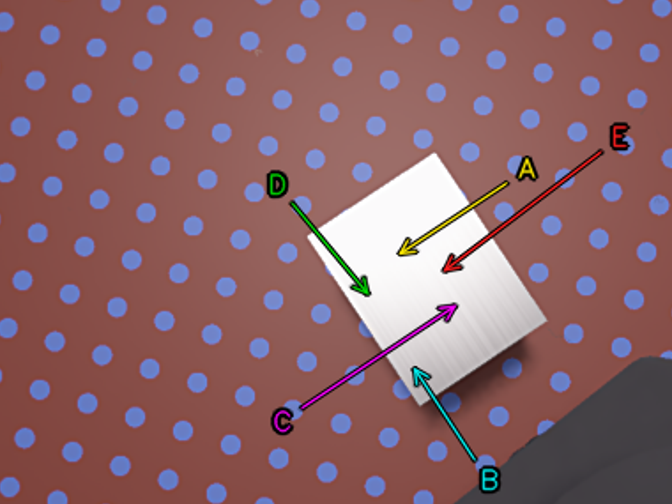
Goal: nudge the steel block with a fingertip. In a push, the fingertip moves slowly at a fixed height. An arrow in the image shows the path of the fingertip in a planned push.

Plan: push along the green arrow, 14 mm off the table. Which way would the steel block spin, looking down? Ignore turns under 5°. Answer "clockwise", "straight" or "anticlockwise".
anticlockwise
